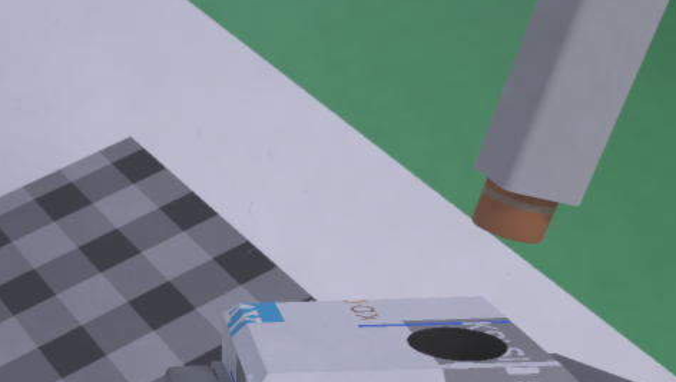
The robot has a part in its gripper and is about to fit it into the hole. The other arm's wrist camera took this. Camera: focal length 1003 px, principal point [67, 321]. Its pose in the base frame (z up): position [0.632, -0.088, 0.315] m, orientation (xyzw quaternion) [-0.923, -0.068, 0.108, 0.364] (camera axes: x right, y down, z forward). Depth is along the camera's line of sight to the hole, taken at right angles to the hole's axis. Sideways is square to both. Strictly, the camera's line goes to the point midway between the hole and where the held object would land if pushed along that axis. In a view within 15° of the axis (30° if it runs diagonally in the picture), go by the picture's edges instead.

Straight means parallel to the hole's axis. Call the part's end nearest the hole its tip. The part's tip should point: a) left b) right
b
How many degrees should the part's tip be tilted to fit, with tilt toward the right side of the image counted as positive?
15°
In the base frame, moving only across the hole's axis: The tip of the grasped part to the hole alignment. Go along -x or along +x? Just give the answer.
-x
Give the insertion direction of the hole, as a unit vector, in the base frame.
[0.00, -0.45, -0.89]
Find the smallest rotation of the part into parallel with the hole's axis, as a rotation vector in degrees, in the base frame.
[-1, -13, 7]
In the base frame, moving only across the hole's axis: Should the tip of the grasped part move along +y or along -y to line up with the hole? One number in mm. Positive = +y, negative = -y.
-31.2
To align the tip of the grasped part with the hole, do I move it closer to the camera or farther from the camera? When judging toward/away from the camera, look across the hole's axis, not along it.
Closer
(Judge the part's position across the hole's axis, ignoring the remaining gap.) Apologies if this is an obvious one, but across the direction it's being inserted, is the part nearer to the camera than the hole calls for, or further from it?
further
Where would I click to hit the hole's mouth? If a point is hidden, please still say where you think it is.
[456, 343]
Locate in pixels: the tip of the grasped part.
[505, 230]
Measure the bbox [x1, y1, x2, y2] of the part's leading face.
[472, 218, 539, 243]
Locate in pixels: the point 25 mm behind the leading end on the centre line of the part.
[577, 55]
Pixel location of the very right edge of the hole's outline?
[508, 348]
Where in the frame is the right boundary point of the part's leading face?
[539, 241]
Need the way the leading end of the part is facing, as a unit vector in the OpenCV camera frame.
[-0.21, 0.89, 0.40]
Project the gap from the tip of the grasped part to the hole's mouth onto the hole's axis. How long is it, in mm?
4.4 mm
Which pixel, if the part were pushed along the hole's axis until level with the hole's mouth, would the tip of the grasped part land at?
[502, 260]
